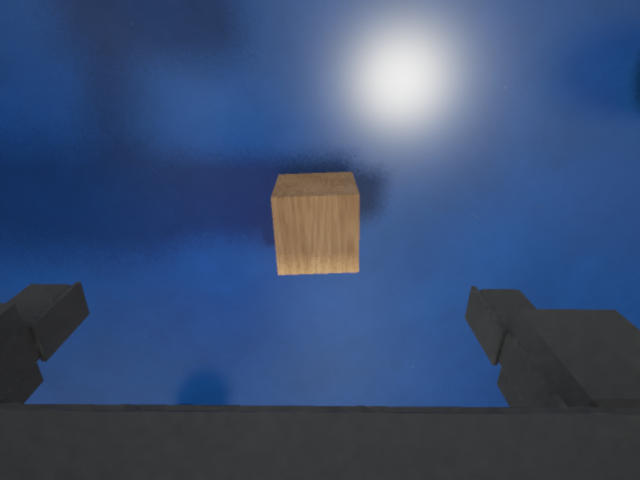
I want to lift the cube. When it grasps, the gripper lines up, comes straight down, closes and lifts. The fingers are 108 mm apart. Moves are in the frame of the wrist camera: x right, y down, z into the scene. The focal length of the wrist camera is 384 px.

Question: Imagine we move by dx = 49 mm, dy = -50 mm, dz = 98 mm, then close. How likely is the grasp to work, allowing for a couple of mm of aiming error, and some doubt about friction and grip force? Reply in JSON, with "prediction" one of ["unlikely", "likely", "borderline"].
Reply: {"prediction": "unlikely"}
